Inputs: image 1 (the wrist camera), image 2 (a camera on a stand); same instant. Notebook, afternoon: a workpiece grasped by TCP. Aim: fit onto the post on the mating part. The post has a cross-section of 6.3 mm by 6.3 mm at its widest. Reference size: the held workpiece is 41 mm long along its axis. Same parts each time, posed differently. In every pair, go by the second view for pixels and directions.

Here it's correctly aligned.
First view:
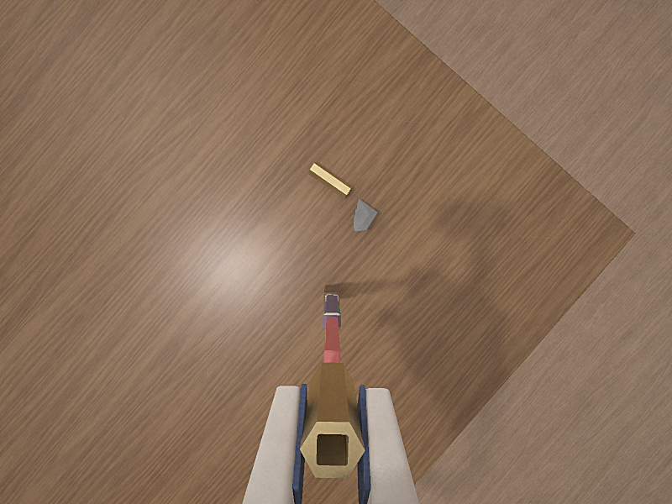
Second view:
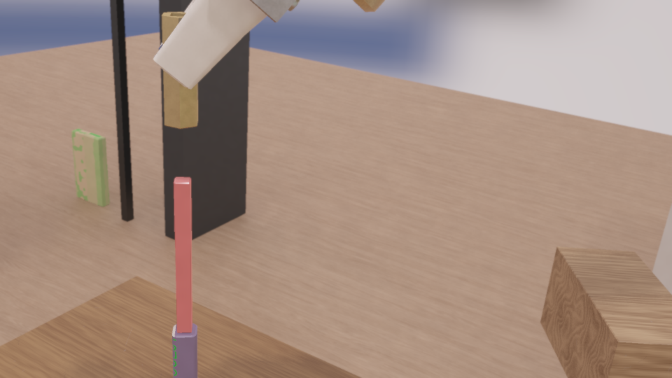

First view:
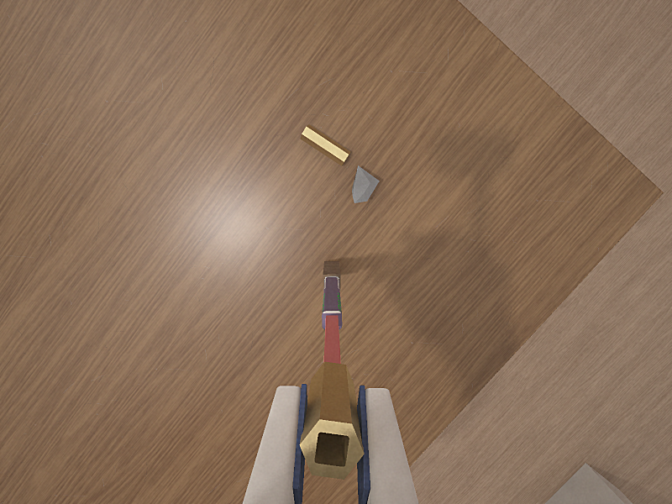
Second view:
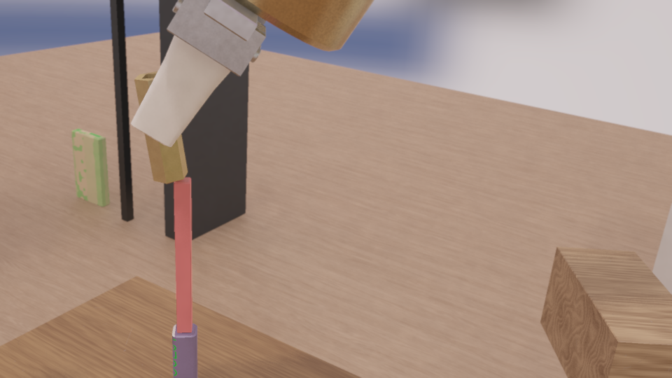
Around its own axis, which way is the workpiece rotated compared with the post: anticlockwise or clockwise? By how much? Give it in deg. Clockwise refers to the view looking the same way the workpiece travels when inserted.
clockwise, 8.4°

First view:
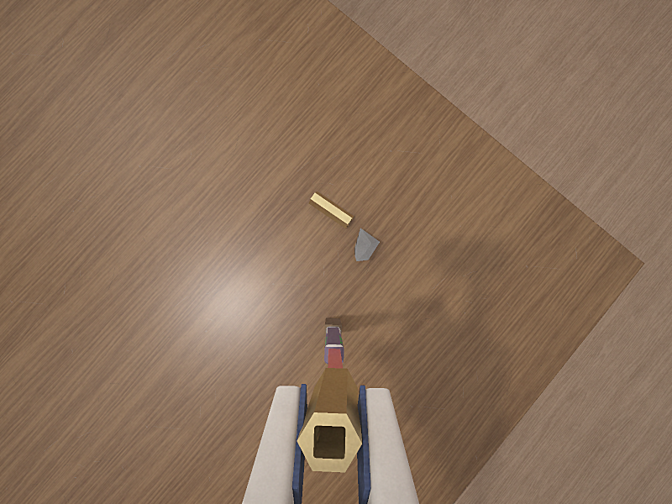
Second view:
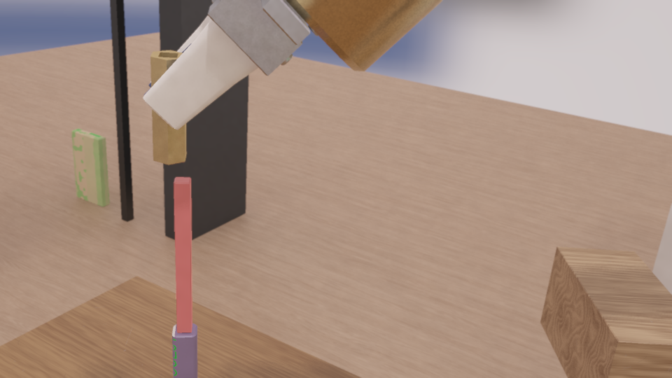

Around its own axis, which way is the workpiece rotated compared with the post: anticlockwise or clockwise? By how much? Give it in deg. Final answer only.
0.0°

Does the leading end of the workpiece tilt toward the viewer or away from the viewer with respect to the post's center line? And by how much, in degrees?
away, 2.9°

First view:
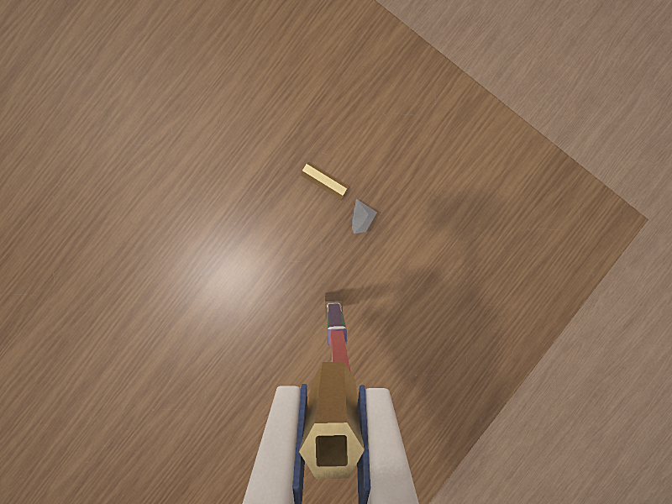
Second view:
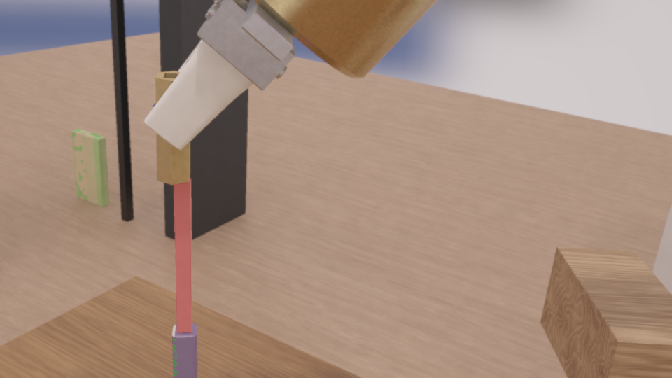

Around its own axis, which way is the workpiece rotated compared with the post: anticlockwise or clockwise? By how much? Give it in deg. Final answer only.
0.0°

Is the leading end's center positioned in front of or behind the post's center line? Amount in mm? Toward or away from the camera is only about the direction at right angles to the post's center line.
in front, 2.7 mm

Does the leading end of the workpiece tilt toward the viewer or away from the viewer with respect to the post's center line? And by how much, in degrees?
away, 1.7°

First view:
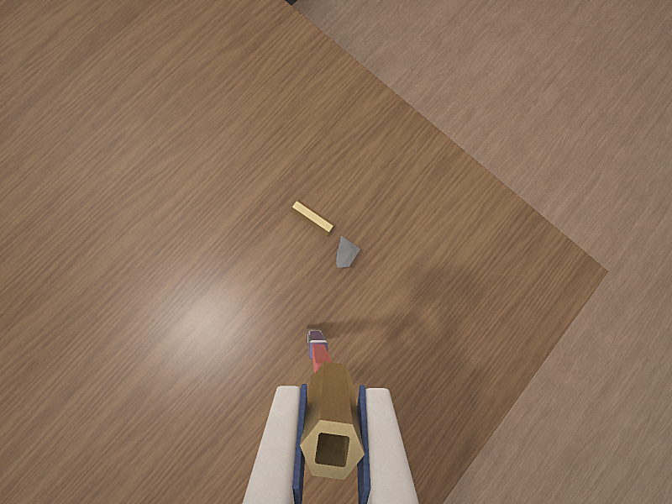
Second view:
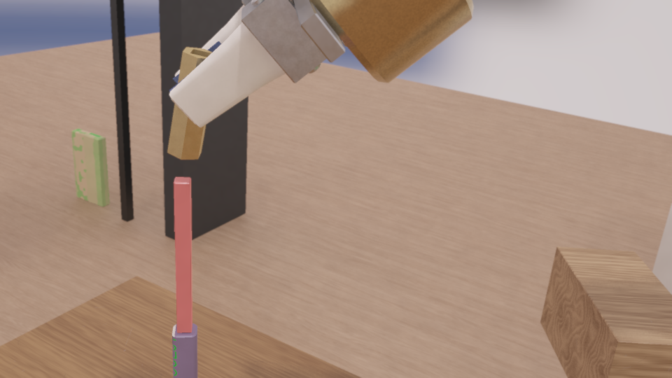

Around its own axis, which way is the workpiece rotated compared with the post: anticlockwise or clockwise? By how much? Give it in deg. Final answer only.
clockwise, 6.6°

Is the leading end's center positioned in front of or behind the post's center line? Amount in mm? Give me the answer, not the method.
behind, 2.0 mm

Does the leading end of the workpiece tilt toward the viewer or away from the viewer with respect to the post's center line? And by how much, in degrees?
away, 4.2°

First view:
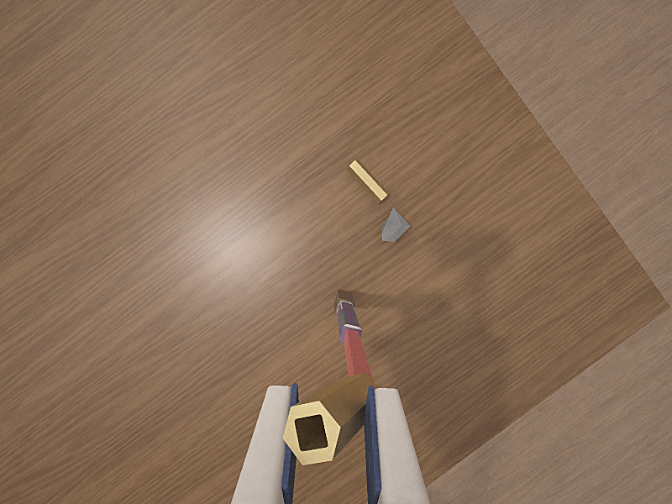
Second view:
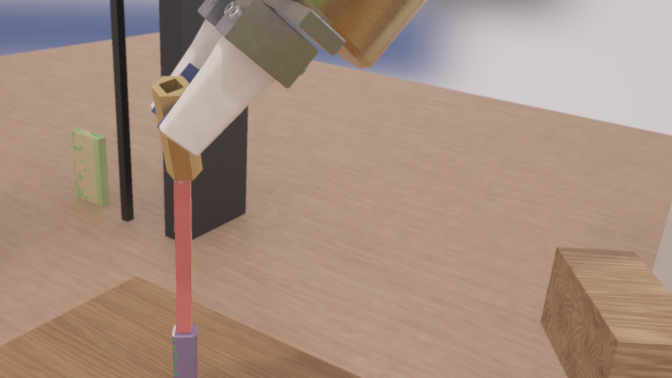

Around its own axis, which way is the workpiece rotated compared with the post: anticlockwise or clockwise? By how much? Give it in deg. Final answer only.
anticlockwise, 30.2°

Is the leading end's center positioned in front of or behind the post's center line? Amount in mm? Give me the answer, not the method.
in front, 0.7 mm

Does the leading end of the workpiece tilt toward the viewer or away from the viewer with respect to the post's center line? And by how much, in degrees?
away, 21.0°
